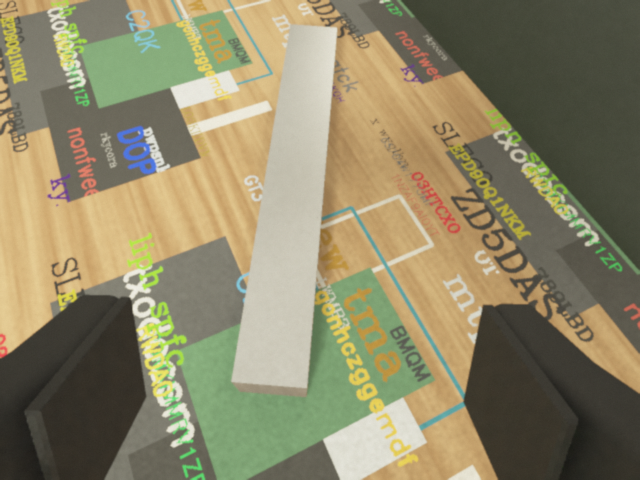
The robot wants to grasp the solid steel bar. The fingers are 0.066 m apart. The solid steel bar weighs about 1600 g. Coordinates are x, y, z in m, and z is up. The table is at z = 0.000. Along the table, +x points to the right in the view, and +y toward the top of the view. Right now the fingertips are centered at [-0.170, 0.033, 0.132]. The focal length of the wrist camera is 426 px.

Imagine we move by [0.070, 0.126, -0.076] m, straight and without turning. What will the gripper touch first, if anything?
Nothing

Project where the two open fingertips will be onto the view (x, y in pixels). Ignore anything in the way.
[383, 132] and [514, 136]
